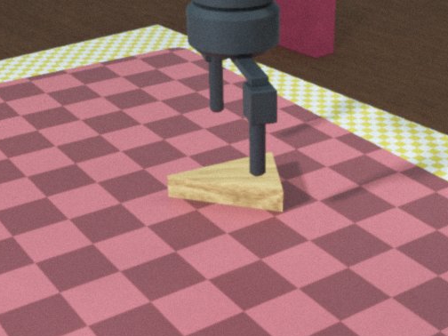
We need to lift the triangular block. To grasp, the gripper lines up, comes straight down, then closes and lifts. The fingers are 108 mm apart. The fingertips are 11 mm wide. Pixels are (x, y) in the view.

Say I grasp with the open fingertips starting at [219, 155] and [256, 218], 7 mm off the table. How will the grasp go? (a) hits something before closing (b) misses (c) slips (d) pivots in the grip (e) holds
e
